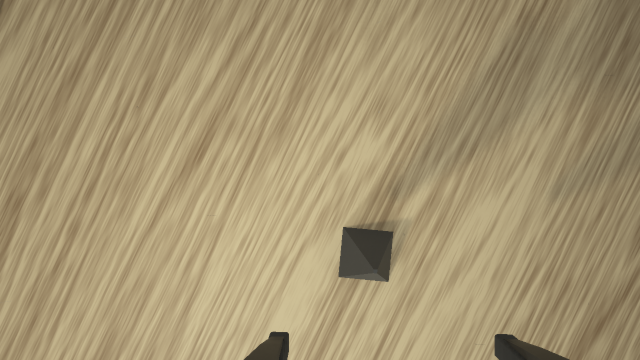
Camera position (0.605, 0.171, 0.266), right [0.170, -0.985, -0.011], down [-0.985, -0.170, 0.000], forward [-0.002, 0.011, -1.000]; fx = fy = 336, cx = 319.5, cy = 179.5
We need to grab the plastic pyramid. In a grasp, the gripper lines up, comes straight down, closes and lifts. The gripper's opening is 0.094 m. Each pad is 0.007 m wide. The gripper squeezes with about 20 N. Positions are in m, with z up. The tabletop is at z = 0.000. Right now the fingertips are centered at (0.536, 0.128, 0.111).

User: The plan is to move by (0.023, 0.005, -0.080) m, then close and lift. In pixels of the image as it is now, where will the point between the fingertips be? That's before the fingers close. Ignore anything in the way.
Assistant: (366, 254)

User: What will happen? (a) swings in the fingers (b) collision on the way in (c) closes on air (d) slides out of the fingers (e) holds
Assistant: e
